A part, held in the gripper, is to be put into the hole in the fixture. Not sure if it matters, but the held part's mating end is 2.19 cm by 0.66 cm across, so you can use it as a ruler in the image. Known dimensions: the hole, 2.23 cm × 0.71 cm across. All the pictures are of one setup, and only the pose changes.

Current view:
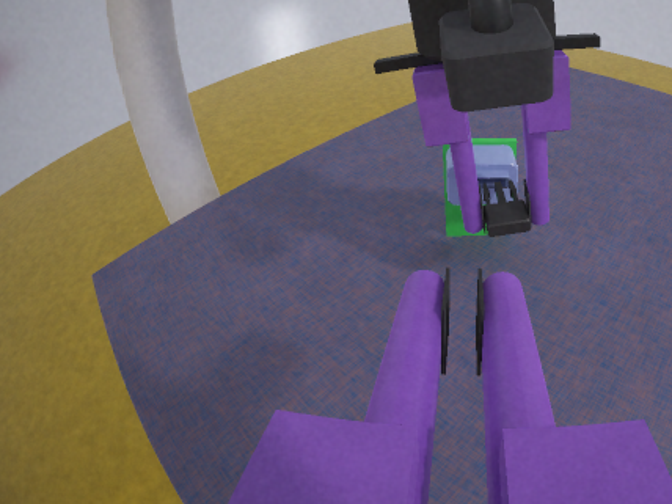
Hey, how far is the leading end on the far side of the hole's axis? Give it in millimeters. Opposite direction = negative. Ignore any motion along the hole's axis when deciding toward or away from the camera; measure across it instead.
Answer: 2.0
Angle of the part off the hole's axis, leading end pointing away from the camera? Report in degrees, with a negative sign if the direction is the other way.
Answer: -1.5
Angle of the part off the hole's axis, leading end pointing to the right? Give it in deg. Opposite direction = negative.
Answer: -2.6
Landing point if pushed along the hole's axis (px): (497, 184)
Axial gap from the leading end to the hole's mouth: 1.4 mm

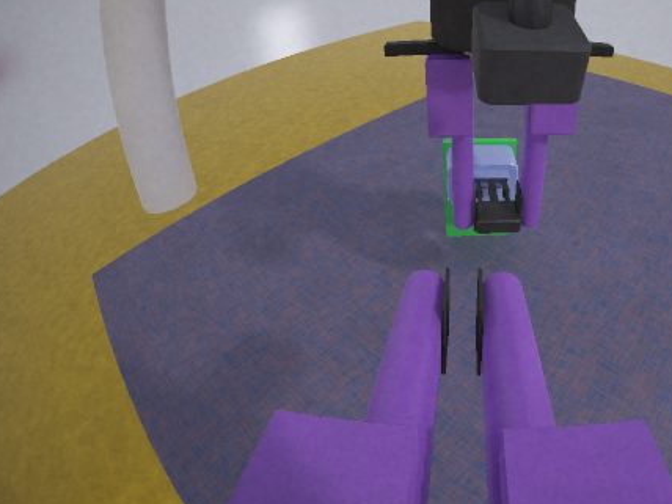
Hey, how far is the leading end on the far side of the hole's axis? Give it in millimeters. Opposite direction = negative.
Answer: 0.0
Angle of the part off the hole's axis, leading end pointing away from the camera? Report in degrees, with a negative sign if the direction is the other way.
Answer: 0.0
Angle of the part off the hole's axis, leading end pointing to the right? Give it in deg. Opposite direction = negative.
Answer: 0.0
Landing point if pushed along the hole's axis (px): (490, 183)
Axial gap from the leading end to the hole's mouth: 2.2 mm

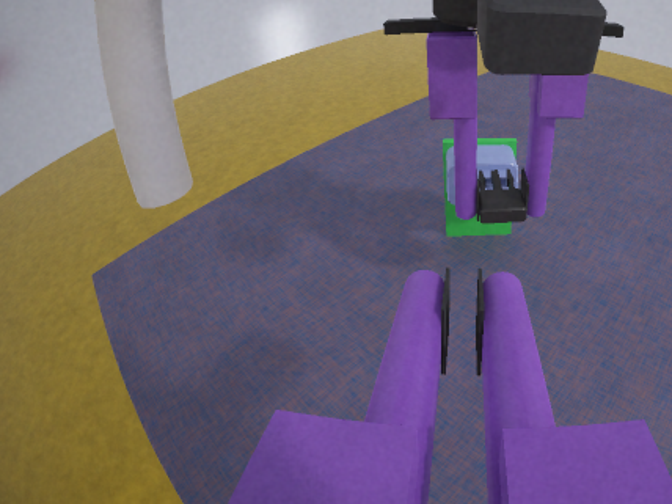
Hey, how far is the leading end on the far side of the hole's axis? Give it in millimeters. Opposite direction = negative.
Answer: -11.4
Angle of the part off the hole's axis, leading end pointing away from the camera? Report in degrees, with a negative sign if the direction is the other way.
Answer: 0.3
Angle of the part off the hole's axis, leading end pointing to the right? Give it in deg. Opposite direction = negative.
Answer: -0.8
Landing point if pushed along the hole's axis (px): (492, 167)
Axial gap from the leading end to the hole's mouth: 8.1 mm
